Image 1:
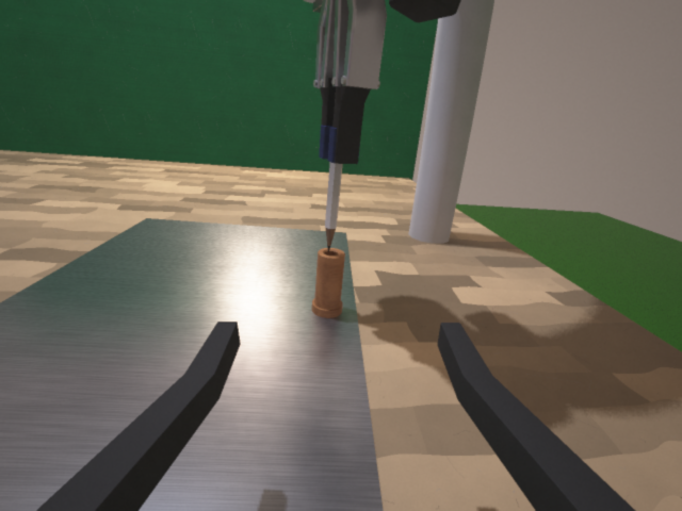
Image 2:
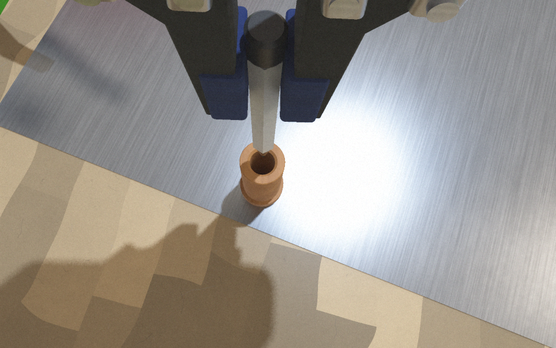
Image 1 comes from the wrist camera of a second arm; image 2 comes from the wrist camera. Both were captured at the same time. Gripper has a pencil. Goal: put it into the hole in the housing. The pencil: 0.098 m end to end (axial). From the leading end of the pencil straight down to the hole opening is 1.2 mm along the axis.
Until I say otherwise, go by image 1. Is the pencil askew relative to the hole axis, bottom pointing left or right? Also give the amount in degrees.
Left, 1°

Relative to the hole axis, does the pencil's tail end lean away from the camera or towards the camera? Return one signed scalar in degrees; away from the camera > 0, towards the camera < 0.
0
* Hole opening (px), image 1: [331, 252]
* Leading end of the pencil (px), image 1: [328, 251]
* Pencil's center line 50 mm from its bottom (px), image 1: [334, 188]
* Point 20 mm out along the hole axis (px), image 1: [333, 228]
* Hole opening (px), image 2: [262, 161]
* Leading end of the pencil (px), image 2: [263, 156]
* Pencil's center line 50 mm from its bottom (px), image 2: [264, 114]
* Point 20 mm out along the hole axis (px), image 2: [262, 148]
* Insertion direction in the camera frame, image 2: [-0.05, 0.25, 0.97]
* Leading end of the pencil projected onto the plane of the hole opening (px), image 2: [263, 156]
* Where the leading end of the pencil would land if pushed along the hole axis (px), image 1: [328, 252]
